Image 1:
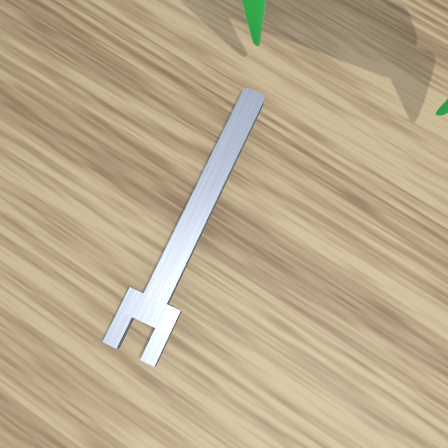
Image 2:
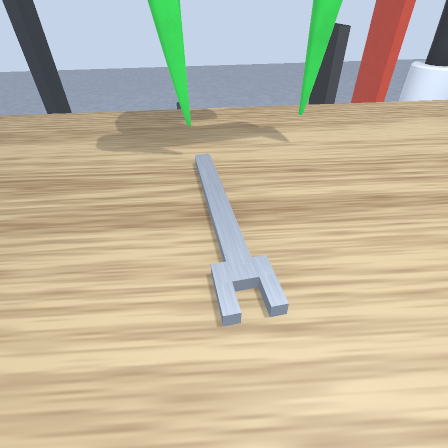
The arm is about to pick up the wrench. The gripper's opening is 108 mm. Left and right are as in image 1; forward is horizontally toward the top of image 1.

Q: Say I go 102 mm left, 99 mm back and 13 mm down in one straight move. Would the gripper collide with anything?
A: No
